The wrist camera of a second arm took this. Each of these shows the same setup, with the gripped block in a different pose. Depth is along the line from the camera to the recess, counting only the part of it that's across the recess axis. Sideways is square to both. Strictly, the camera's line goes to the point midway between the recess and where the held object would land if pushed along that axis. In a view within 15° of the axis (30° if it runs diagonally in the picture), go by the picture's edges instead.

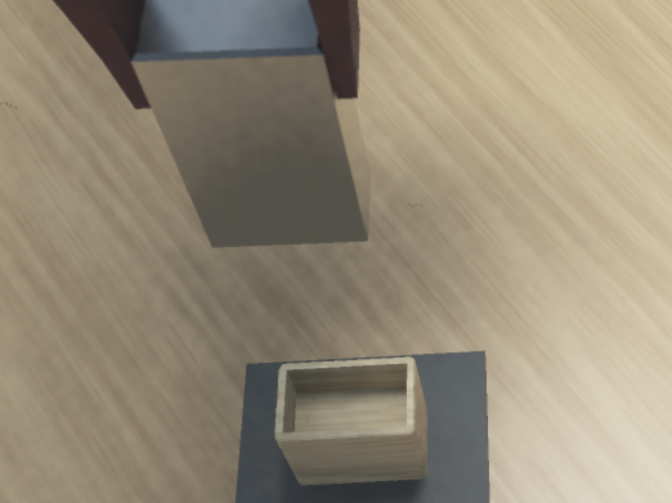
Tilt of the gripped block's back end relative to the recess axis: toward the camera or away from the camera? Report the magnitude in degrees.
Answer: 1° away
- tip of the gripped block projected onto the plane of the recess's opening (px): [359, 396]
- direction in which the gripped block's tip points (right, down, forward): [-0.01, 0.52, 0.86]

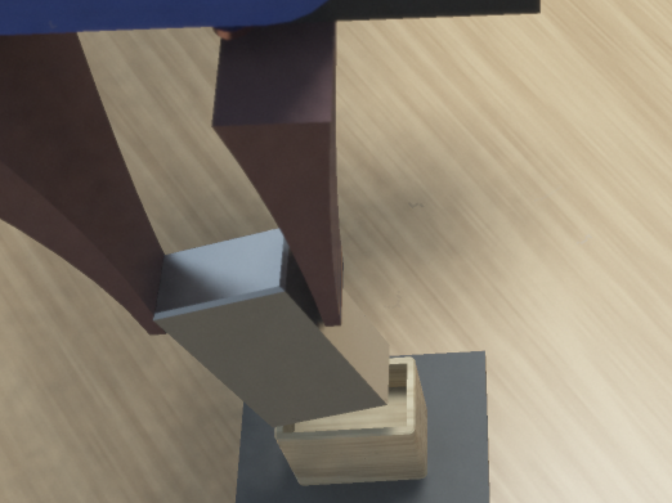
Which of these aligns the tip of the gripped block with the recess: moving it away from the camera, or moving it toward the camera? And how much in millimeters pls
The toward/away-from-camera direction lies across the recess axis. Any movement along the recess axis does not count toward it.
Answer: 4.4 mm away
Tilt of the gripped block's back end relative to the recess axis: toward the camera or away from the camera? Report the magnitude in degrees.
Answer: 9° away
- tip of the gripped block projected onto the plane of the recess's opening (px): [344, 417]
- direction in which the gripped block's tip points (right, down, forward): [0.28, 0.50, 0.82]

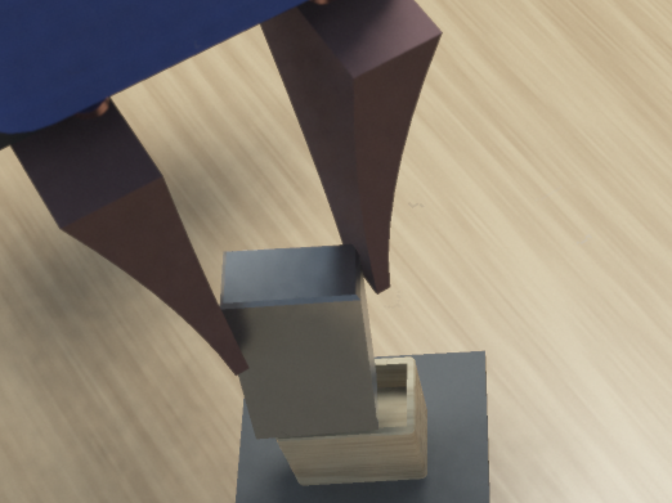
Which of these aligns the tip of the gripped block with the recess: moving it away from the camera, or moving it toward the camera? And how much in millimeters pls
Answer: 1.1 mm away
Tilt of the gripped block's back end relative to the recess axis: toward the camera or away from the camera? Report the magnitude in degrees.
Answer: 7° away
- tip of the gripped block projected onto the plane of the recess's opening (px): [319, 412]
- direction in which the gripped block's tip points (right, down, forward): [-0.05, 0.62, 0.78]

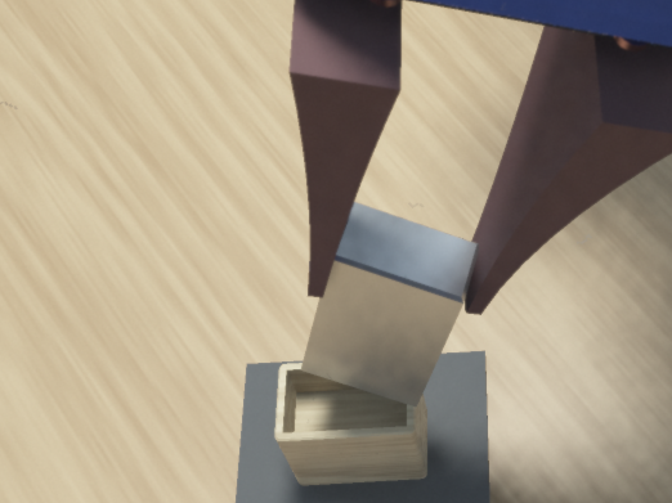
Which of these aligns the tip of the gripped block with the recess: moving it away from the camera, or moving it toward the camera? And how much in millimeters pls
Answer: 2.6 mm toward
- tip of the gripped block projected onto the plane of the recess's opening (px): [372, 377]
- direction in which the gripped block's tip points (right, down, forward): [-0.31, 0.49, 0.81]

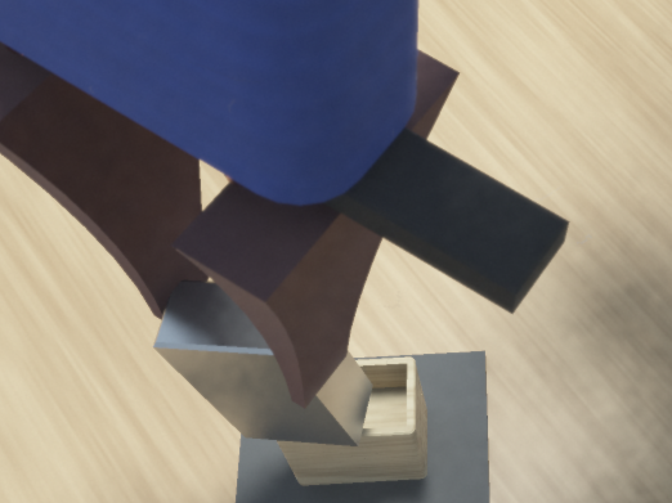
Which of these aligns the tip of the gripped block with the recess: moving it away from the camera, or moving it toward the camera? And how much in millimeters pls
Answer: 2.2 mm away
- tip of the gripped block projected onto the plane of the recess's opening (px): [313, 420]
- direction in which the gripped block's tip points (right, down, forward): [0.15, 0.46, 0.88]

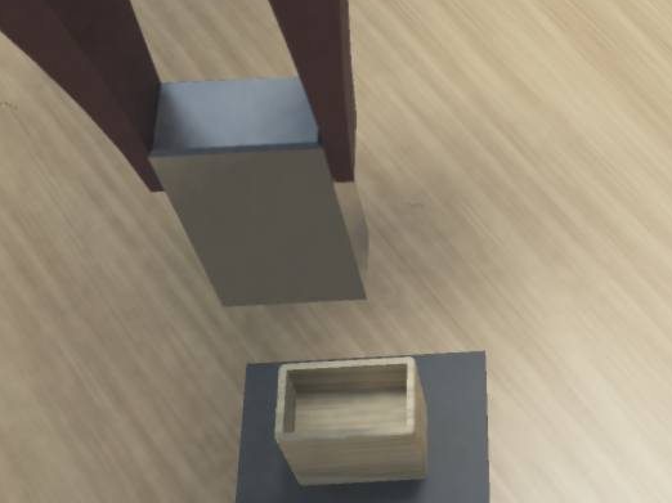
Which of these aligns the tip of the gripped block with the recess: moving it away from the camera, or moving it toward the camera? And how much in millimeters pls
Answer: 0.0 mm
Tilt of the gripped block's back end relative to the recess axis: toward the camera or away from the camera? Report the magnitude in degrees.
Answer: 0°
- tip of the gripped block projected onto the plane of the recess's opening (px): [345, 397]
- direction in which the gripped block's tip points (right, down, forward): [0.00, 0.49, 0.87]

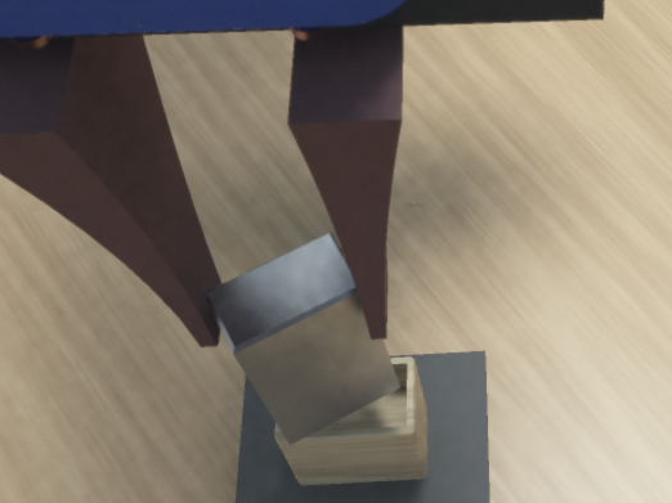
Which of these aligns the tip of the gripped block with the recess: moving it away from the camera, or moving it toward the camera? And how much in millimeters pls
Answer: 1.8 mm away
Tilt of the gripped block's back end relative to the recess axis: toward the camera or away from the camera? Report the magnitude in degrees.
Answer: 2° toward
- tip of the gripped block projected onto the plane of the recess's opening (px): [339, 408]
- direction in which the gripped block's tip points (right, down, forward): [0.02, 0.45, 0.89]

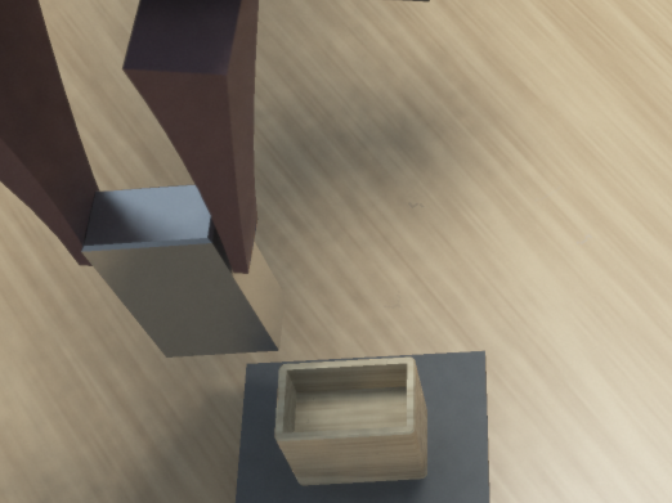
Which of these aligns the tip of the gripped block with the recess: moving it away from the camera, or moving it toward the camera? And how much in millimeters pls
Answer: 27.5 mm toward
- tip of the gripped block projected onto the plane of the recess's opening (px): [228, 330]
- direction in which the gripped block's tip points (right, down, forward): [0.08, 0.49, 0.87]
